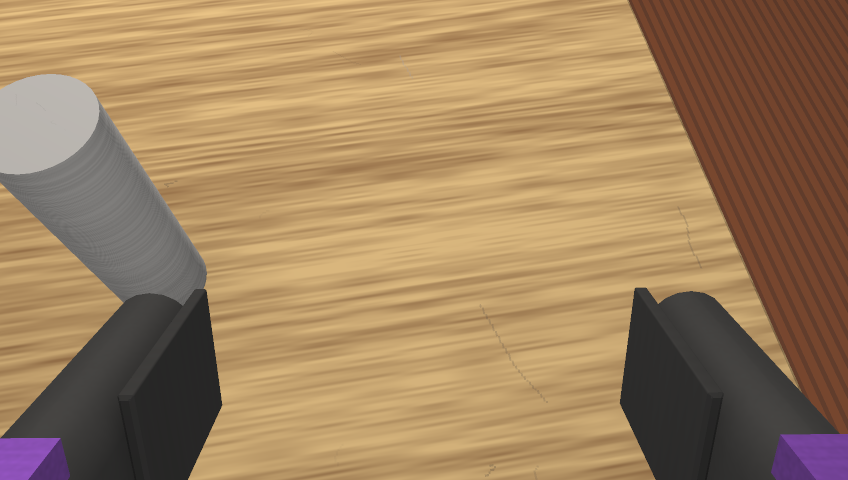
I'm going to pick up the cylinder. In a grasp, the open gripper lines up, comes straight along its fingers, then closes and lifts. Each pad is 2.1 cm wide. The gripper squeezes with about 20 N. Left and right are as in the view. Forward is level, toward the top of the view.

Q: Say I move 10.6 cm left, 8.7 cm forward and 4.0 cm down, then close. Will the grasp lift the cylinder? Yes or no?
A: Yes
